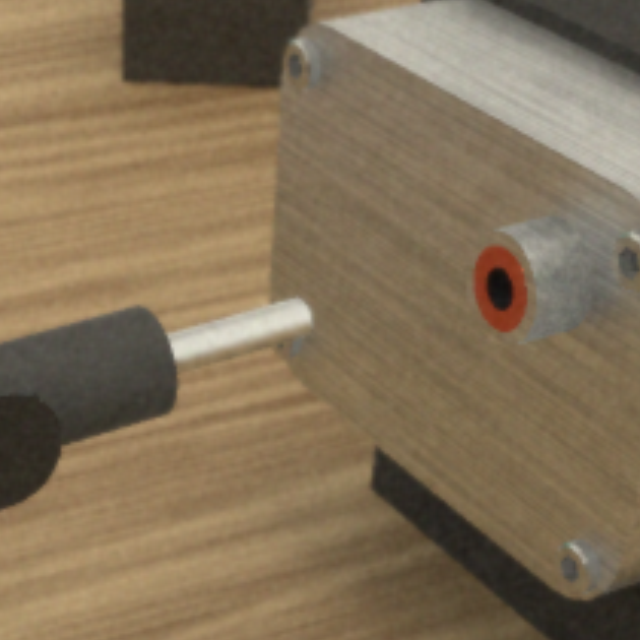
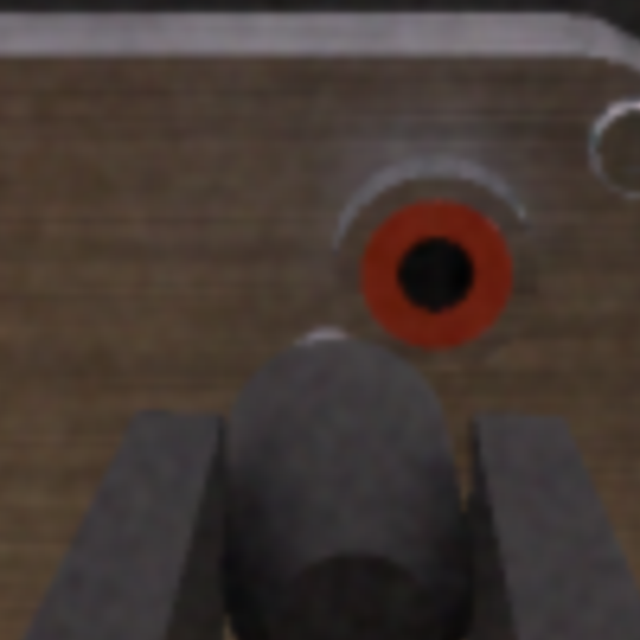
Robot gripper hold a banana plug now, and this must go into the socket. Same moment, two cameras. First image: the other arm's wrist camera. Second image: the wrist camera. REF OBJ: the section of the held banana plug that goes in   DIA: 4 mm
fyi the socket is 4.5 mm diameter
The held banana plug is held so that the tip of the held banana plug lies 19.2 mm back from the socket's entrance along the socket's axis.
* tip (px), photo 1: [305, 316]
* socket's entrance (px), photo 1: [500, 288]
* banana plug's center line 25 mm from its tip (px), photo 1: [86, 379]
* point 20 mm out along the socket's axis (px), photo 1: [332, 331]
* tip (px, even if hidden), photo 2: [328, 363]
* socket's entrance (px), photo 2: [436, 274]
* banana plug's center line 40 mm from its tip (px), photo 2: [348, 573]
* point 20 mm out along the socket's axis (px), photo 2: [445, 344]
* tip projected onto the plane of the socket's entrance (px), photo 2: [329, 294]
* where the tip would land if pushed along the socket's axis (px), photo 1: [462, 276]

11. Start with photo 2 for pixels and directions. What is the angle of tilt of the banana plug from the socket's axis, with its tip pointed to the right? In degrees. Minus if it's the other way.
-1

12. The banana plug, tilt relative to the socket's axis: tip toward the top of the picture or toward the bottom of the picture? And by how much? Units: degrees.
up, 1 deg

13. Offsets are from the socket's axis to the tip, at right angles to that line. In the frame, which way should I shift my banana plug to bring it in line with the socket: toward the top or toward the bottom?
top

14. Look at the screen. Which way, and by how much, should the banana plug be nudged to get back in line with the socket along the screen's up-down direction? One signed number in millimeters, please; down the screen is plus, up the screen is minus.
-1.3 mm

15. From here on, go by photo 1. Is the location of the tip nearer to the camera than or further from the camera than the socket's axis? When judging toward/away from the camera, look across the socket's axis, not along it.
further

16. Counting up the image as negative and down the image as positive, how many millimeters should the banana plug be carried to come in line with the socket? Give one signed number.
+2.2 mm
